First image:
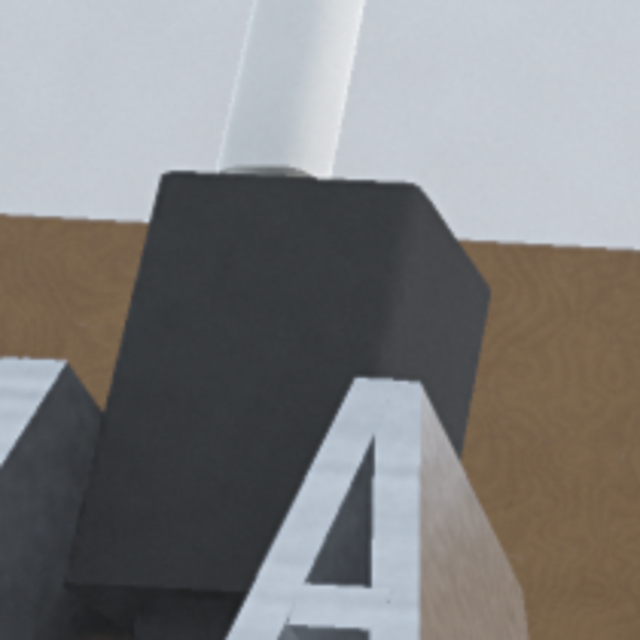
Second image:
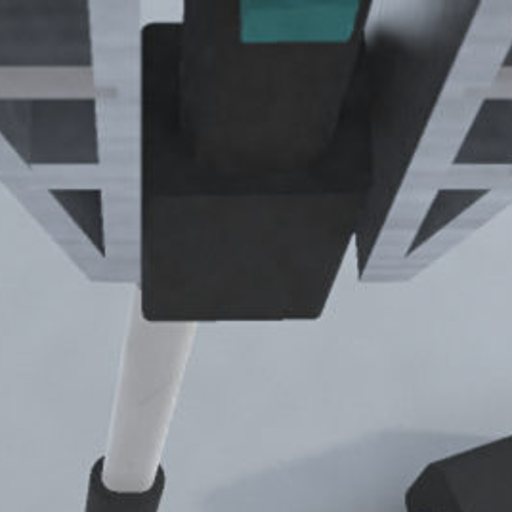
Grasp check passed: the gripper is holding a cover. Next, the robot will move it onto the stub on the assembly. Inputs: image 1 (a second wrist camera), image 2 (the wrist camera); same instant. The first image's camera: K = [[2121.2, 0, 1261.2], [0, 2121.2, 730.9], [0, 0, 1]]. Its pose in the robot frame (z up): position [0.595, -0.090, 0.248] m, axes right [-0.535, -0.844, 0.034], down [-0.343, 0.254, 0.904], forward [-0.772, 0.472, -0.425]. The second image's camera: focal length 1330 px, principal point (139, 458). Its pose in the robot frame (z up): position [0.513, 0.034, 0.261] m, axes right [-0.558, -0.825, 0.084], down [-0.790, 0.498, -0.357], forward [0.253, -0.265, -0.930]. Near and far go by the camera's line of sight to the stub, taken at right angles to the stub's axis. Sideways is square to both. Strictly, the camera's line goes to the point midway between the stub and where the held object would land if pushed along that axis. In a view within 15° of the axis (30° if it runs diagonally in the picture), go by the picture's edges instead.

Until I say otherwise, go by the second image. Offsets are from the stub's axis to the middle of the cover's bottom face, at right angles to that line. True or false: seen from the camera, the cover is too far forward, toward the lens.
False

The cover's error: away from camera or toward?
Away from the camera.

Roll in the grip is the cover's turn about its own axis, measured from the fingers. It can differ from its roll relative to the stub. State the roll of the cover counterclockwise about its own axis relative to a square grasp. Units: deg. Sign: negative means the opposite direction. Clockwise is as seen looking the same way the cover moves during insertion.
1

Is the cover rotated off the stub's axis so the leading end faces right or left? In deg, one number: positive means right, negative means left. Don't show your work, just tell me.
3

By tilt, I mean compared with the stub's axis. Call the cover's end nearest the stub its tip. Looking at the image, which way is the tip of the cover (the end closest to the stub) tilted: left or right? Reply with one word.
right

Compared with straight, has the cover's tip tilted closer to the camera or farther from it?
Farther from the camera.

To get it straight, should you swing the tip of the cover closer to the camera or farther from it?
closer
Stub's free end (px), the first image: (271, 187)
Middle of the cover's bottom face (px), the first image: (334, 231)
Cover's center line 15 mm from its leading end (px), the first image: (277, 502)
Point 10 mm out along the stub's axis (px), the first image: (238, 347)
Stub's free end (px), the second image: (171, 278)
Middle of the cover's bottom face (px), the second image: (229, 251)
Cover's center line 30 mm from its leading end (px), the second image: (268, 27)
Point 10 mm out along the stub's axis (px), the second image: (187, 207)
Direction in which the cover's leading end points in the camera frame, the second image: [0.00, 0.23, 0.97]
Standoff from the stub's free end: 3.3 mm
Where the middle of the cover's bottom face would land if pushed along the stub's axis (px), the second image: (223, 273)
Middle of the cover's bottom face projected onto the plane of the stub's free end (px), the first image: (343, 180)

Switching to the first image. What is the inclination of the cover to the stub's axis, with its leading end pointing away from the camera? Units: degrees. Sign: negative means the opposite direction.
-9
